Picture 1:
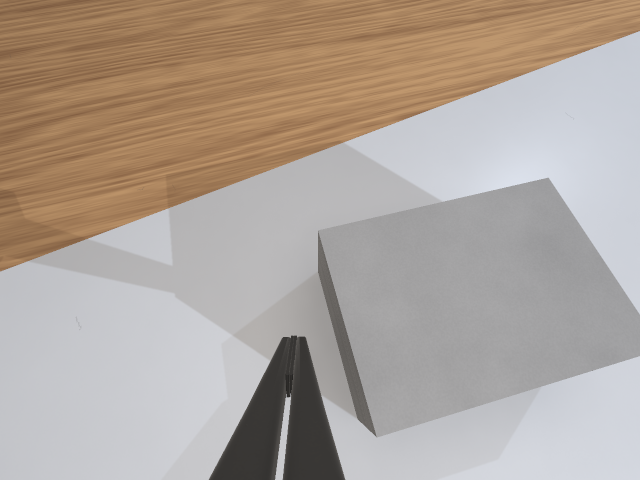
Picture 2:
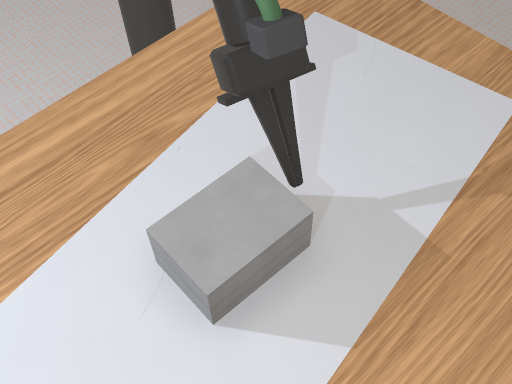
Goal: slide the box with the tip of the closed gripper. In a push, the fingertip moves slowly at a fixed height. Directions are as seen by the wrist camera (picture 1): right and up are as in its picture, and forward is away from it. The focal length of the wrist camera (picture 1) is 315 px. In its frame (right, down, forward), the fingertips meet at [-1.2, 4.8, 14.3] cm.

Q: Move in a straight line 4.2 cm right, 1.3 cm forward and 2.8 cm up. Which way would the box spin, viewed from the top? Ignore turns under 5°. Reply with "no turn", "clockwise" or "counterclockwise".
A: clockwise

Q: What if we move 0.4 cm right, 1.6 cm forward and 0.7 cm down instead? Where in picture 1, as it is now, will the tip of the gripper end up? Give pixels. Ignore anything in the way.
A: [305, 348]

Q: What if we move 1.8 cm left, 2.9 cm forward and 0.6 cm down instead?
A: [265, 337]
